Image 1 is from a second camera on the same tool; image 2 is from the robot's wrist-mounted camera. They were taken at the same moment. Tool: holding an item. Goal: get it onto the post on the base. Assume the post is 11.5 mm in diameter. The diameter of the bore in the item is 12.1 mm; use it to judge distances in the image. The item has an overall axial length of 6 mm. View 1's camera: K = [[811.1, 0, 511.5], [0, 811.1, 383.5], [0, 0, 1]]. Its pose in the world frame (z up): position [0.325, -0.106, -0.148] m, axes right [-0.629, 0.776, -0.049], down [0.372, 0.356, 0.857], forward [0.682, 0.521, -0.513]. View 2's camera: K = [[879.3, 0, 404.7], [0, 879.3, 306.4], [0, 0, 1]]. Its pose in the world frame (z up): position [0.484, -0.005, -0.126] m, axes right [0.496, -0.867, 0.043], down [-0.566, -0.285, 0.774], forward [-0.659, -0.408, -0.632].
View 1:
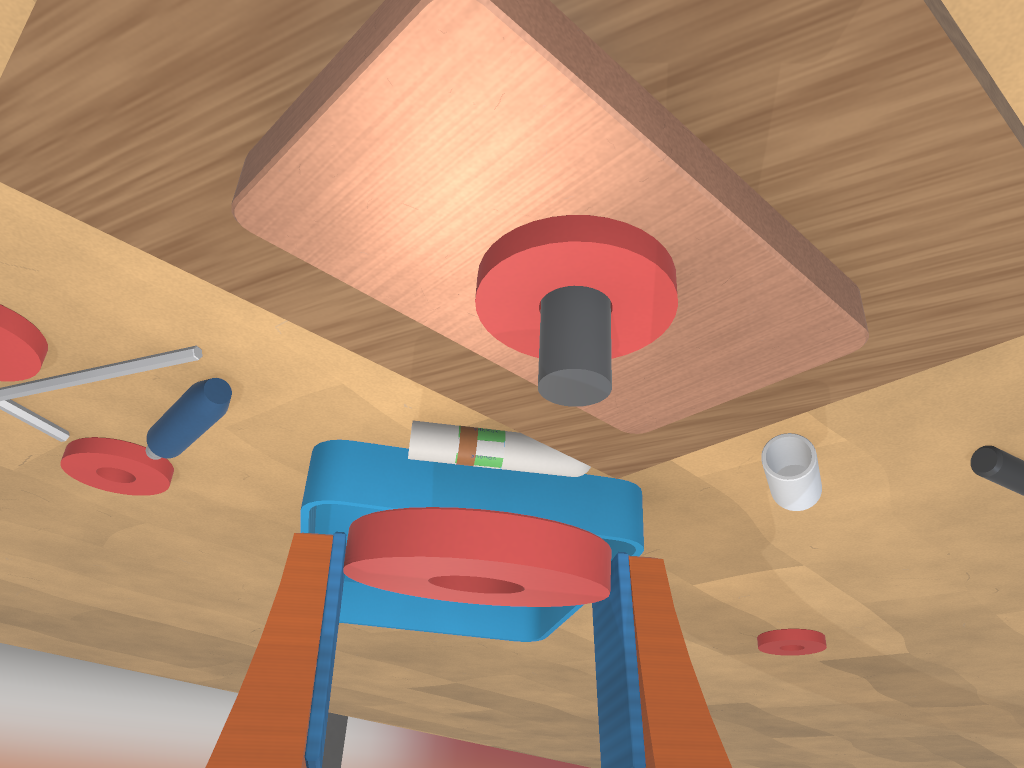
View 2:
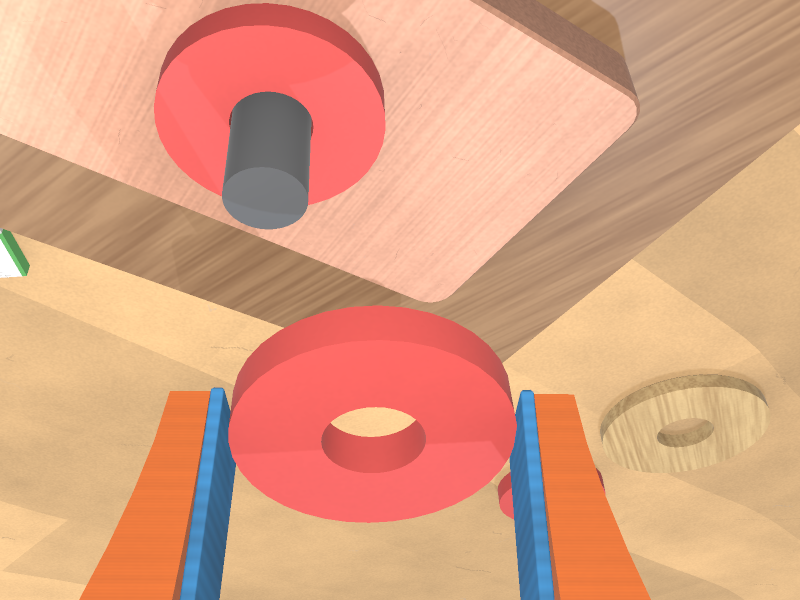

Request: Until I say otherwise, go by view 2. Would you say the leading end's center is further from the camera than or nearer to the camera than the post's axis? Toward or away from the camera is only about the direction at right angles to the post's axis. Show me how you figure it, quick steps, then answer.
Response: View 2: leading end at (372, 405), post at (265, 199)
View 1: leading end at (480, 541), post at (574, 388)
Let g be the gap along the axis, d the offset away from view 2's camera, and s the offset to the right in view 2
s ≈ 14.3 mm
In view 2 it looks 23.2 mm out along the axis: 0.69 g + 0.72 d - 0.06 s = 23.2
In view 1 it looks 19.6 mm out along the axis: 0.86 g - 0.48 d - 0.16 s = 19.6
Solving: g = 28.7 mm, d = 5.9 mm
Answer: further

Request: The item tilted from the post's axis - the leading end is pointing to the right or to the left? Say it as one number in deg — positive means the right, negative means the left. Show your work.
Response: Leading end at (372, 405)
10 mm back along its center line: (374, 473)
If it were straight, that would be at (374, 479)
The difference has a component of 0.4 px to the left
At about 8.88 px/mm, that's 0.4 / 8.88 = 0.0 mm
Its rear end leans asin(0.0 / 10) = 0° that way
Answer: 0

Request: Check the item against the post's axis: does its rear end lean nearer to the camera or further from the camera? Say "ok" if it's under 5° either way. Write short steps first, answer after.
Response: Leading end at (372, 405)
10 mm back along its center line: (374, 473)
If it were straight, that would be at (374, 479)
The difference has a component of 5.9 px nearer to the camera
At about 4.35 px/mm, that's 5.9 / 4.35 = 1.4 mm
Its rear end leans asin(1.4 / 10) = 8° that way, so its leading end points further from the camera
Answer: nearer
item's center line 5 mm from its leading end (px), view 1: (476, 580)
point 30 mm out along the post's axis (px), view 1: (572, 578)
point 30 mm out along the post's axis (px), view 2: (249, 384)
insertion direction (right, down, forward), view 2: [-0.04, -0.77, 0.63]
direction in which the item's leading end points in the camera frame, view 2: [-0.05, -0.68, 0.73]
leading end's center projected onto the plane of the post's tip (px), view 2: (368, 233)
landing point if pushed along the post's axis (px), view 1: (494, 352)

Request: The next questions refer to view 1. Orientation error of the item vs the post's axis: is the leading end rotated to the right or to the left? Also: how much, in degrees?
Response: 2° right

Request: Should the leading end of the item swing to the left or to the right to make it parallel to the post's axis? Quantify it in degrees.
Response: 2° left
